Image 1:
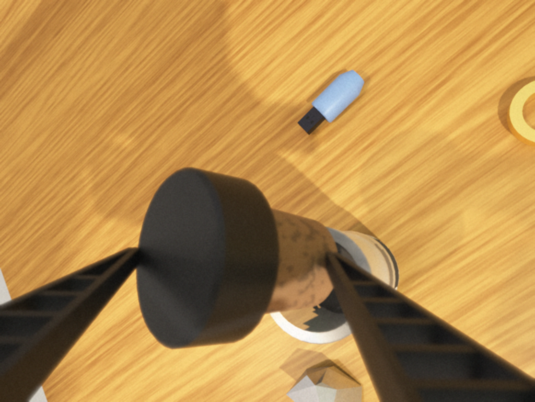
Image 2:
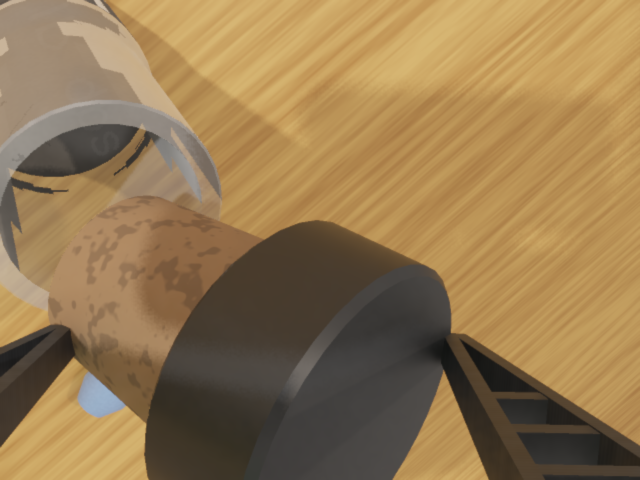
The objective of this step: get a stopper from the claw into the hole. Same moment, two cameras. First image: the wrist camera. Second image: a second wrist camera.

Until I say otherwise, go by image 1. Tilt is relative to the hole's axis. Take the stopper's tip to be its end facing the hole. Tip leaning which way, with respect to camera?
Toward the camera.
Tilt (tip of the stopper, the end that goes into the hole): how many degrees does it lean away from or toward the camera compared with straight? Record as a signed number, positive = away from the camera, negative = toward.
-26°
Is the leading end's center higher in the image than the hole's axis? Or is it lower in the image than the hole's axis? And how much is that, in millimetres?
6.5 mm higher
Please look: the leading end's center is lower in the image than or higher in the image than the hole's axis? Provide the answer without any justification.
Higher
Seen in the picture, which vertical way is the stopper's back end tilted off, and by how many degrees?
Up, 7°
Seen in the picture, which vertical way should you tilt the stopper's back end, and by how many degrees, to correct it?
Down, 7°
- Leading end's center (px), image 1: [304, 262]
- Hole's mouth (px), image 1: [313, 283]
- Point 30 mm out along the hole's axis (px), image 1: [278, 291]
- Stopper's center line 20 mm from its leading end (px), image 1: [249, 259]
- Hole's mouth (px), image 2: [105, 217]
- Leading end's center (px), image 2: [126, 278]
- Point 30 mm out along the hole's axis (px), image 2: [153, 334]
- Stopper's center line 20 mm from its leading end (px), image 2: [225, 340]
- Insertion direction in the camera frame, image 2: [-0.40, -0.46, 0.79]
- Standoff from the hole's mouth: 7.4 mm
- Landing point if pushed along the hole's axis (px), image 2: [116, 253]
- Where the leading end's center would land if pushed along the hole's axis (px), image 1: [311, 262]
